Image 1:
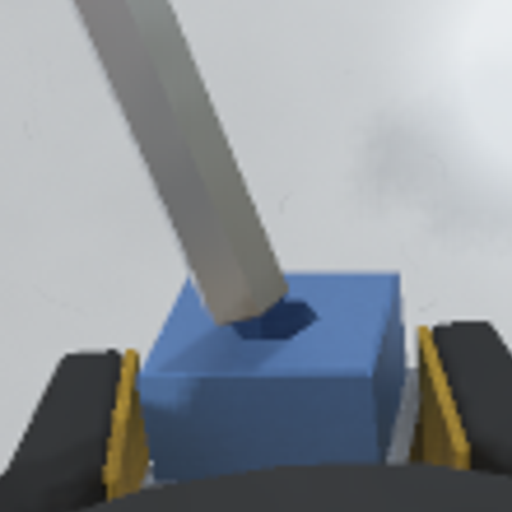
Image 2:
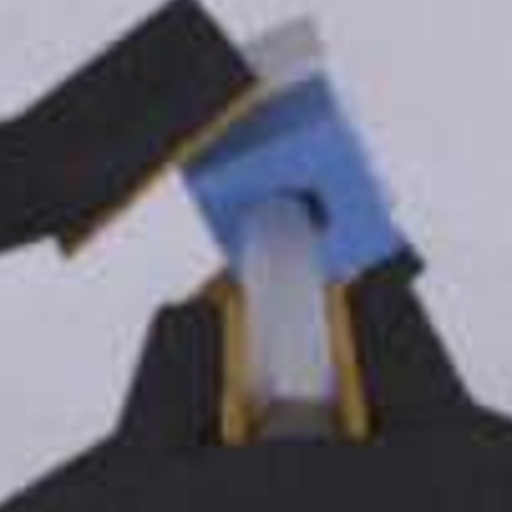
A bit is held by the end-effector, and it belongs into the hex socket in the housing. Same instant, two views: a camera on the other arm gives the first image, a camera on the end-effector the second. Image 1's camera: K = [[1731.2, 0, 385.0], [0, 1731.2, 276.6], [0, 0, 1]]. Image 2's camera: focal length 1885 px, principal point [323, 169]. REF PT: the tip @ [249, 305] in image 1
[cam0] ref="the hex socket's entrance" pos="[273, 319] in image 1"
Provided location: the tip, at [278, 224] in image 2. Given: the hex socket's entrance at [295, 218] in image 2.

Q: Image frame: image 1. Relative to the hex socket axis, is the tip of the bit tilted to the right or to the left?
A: right

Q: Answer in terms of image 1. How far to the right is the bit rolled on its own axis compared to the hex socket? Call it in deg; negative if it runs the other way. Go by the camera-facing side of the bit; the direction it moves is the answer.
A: -0.6

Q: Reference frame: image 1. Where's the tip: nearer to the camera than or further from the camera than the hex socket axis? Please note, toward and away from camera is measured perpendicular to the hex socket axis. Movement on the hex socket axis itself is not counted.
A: nearer

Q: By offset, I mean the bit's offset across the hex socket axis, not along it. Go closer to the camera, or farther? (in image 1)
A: Farther.

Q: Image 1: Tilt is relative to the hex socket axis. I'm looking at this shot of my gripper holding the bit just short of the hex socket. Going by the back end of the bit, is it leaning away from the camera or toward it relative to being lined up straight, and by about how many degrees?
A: Away from the camera, 3.8°

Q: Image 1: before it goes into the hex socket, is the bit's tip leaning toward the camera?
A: yes
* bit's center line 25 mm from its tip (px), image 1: [132, 33]
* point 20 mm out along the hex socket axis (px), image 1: [246, 99]
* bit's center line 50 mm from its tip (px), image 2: [293, 398]
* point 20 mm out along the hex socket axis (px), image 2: [323, 317]
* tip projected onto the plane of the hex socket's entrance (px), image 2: [276, 213]
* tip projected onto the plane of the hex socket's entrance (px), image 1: [252, 328]
